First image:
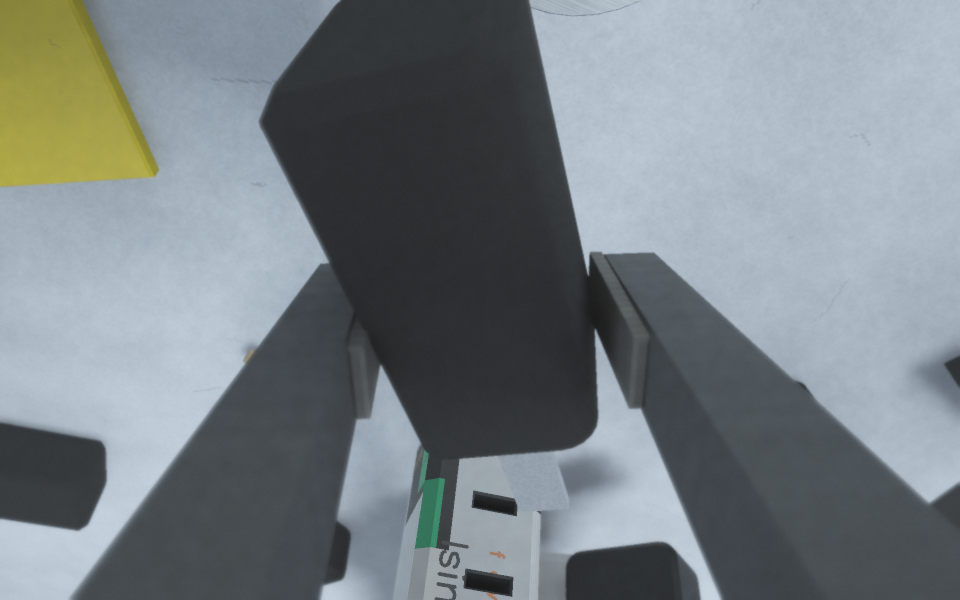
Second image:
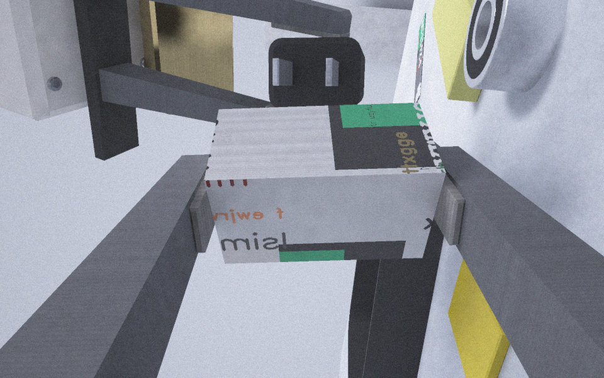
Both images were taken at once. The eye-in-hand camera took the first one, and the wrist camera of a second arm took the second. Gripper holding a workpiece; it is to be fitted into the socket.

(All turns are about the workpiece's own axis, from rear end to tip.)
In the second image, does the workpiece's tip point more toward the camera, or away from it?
Toward
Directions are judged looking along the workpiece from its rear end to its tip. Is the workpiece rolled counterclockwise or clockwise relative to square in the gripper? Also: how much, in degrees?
8 deg clockwise
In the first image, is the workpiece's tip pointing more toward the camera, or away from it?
Away
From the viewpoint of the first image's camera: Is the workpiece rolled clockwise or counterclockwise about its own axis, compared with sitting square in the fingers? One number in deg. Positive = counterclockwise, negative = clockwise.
-8
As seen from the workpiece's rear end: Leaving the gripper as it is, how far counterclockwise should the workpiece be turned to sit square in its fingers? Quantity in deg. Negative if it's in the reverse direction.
+8
